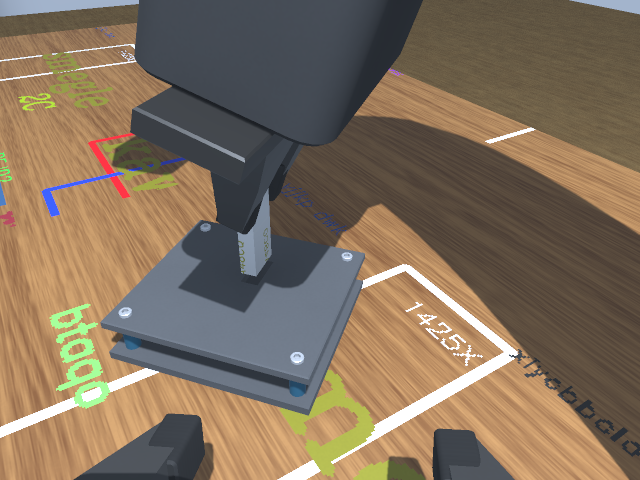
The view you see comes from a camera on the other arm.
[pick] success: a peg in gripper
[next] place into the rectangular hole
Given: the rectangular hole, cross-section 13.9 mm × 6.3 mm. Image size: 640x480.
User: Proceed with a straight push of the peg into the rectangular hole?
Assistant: Yes. It's lined up and straight, so slide it straight in.
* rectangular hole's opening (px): x=257, y=271
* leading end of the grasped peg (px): x=256, y=263
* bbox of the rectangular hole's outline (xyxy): [240, 258, 273, 285]
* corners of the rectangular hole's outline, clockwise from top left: x=257, y=258, x=273, y=262, x=257, y=285, x=240, y=281
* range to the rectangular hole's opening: 18.6 cm
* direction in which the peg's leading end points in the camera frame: [-0.02, 0.82, 0.57]
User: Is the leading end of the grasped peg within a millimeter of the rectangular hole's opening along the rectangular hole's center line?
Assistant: no
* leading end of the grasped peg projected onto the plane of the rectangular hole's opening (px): x=257, y=271
